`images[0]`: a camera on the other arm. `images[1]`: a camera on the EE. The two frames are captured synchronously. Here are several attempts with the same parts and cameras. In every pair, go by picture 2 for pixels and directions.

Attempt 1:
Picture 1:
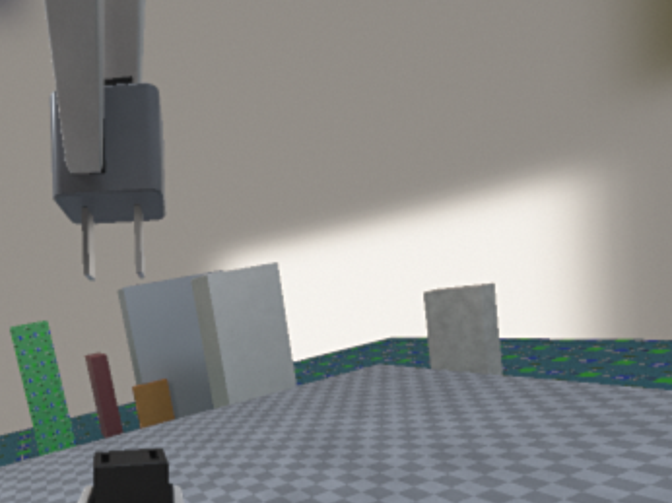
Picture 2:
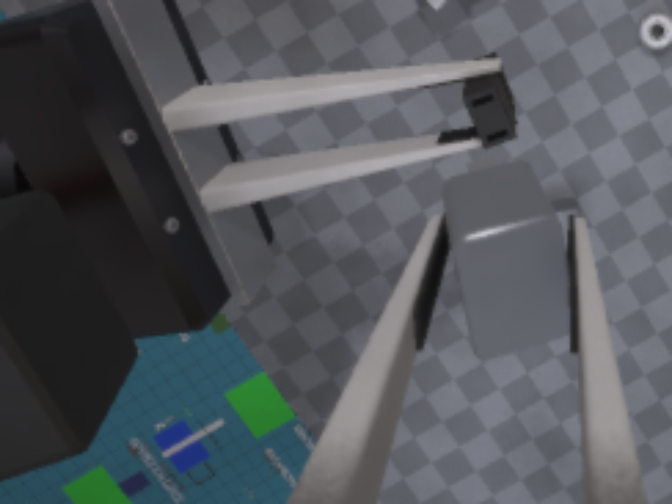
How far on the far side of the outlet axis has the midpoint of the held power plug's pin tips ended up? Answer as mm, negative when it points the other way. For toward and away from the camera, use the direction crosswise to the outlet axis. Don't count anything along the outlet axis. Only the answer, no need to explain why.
-1.9
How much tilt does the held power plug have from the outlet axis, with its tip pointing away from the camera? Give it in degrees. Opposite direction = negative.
3.0
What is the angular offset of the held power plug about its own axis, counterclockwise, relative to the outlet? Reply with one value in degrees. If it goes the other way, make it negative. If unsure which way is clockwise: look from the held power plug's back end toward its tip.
-11.2
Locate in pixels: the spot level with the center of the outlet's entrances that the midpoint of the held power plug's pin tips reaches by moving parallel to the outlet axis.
[486, 112]

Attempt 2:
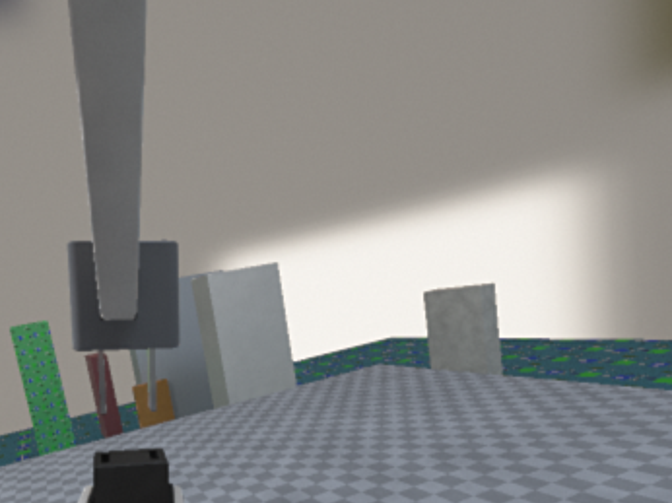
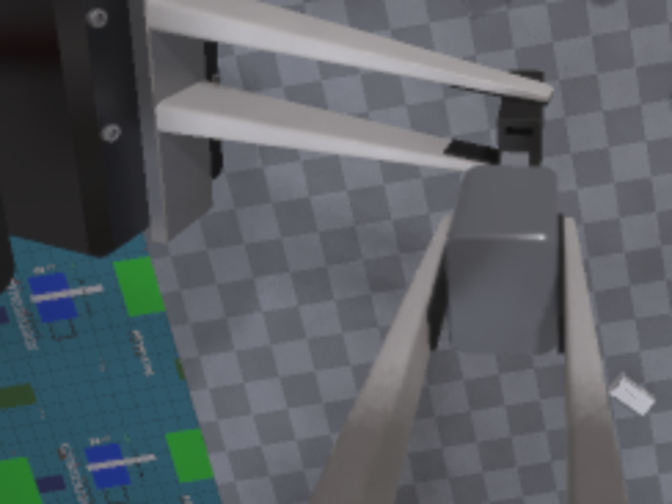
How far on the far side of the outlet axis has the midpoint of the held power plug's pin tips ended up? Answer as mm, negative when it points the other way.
0.0
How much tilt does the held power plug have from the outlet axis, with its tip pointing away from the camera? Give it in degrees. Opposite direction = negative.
0.0
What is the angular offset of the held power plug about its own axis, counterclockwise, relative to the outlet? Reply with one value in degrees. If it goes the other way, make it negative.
0.0
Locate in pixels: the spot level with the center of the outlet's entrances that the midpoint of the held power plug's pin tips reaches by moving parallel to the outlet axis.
[519, 153]

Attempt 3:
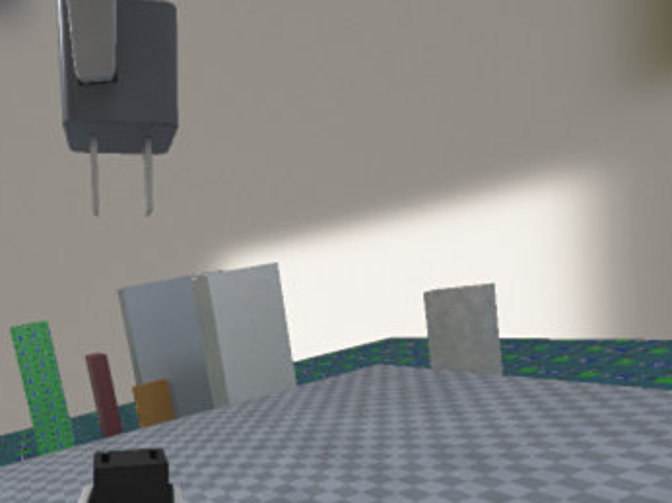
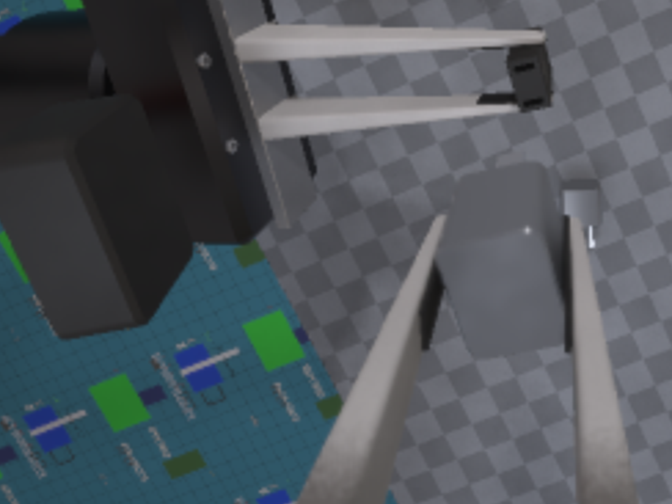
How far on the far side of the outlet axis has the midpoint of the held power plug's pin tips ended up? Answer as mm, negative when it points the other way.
0.3
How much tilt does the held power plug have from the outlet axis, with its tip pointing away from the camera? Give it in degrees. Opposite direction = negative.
-0.2
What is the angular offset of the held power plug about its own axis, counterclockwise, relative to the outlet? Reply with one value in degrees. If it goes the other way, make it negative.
0.0
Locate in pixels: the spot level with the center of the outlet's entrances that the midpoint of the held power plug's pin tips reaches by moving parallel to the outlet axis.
[529, 86]

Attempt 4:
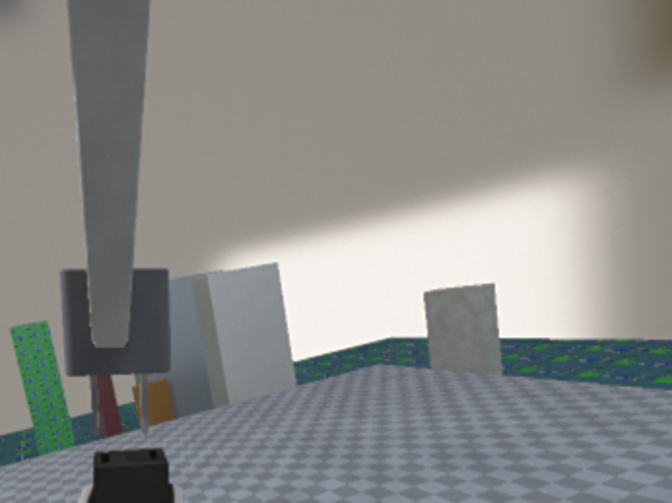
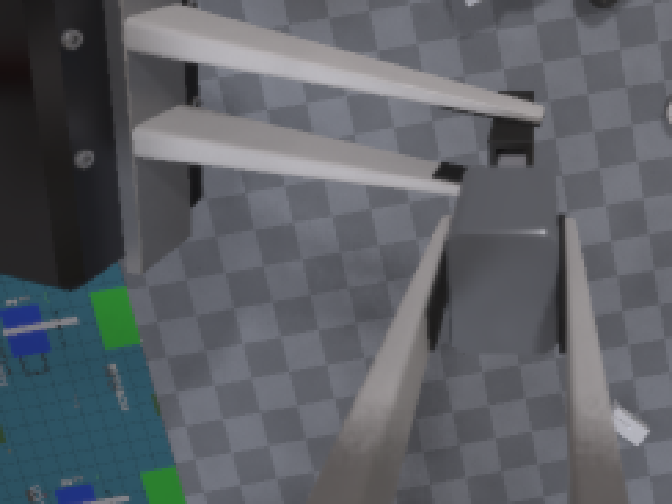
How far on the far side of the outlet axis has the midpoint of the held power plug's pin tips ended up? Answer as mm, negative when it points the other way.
-2.2
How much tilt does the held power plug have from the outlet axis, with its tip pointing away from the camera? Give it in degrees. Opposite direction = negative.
0.0
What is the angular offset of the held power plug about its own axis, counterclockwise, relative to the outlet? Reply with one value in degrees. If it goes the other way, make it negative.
0.0
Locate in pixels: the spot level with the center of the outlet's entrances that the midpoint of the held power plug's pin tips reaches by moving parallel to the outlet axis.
[514, 169]
